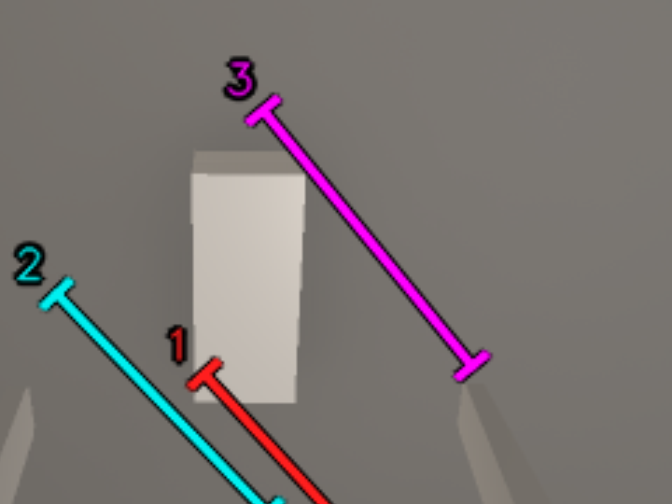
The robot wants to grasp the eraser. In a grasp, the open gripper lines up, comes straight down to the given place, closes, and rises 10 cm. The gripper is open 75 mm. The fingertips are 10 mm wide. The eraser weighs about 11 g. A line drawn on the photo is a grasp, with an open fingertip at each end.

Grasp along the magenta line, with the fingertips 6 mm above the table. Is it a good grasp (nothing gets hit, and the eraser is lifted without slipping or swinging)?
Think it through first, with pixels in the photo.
Open fingertips: (263, 110) and (472, 366)
Way in: clear.
The fingers overlap it by 6 mm from their tips.
They only catch its edge, so the first finger pushes it aside.
Answer: No
